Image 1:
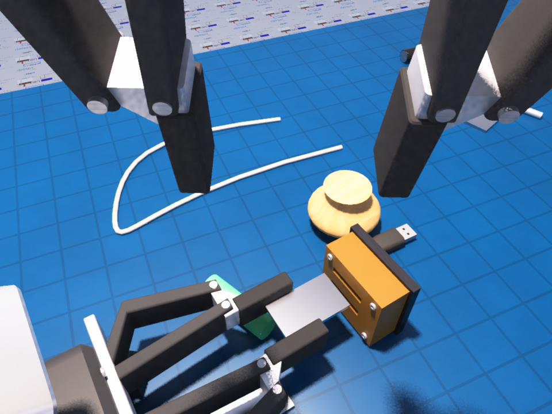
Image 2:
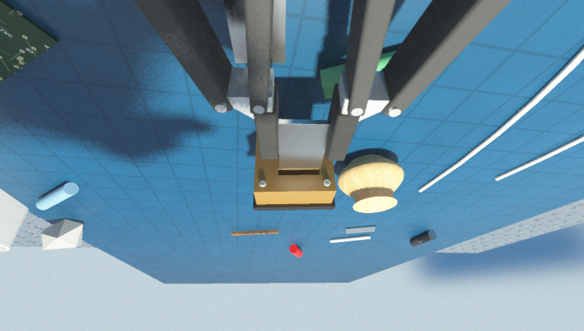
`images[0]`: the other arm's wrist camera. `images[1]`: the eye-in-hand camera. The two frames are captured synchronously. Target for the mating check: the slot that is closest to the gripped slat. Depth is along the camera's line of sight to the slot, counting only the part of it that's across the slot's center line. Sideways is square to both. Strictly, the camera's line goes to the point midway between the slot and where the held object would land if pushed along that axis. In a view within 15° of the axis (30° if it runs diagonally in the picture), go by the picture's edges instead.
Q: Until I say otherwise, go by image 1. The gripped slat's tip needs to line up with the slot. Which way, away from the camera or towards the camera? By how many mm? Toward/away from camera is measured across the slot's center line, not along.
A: 0 mm
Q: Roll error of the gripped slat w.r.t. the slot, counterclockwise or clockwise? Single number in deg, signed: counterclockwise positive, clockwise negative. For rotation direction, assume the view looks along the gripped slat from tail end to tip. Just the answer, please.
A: -2.2
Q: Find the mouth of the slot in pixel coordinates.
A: [346, 284]
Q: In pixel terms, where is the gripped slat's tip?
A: [336, 289]
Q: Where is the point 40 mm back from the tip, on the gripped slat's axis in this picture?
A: [280, 321]
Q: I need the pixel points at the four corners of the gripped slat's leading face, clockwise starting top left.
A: [324, 272], [350, 304], [349, 307], [324, 275]
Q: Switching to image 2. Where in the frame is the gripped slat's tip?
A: [300, 166]
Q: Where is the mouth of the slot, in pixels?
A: [298, 171]
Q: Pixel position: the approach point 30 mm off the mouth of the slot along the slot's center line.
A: [301, 145]
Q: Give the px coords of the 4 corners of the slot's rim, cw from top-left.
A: [278, 169], [319, 168], [319, 174], [278, 174]
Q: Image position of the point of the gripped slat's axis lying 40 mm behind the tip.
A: [304, 125]
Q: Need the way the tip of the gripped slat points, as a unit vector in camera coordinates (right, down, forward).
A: [-0.02, 0.50, 0.87]
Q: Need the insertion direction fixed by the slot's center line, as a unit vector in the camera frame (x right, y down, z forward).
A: [-0.02, 0.50, 0.87]
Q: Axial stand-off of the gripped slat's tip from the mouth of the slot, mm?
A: 7 mm
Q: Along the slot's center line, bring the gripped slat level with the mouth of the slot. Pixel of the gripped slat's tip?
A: [299, 171]
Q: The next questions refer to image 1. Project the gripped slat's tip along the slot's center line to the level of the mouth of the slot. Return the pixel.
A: [346, 284]
